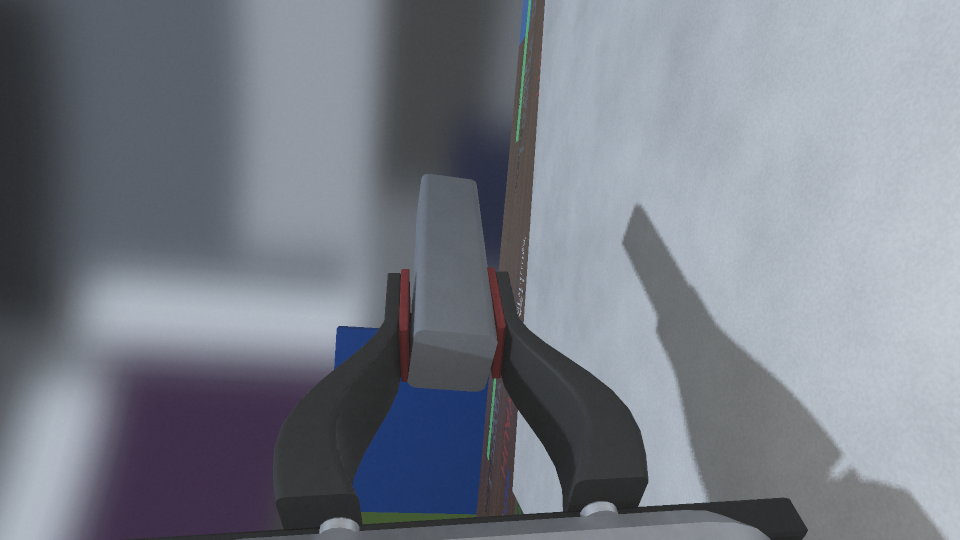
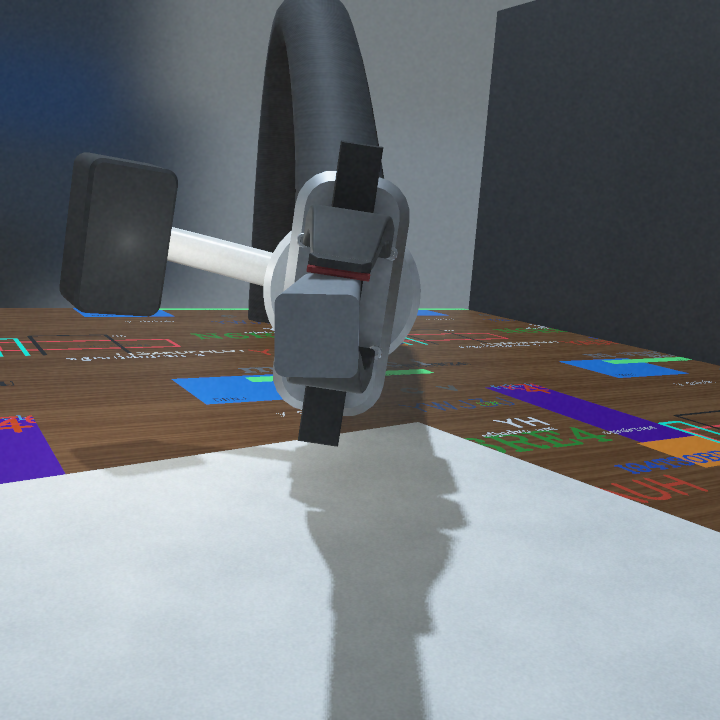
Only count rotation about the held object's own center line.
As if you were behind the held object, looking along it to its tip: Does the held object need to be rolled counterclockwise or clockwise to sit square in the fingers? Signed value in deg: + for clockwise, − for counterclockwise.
-7

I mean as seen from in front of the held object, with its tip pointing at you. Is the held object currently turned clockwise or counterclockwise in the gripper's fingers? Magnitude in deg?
7° counterclockwise

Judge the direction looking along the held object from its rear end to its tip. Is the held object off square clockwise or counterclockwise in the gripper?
clockwise

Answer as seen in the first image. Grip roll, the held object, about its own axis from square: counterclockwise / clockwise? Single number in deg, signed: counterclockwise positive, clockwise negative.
-7
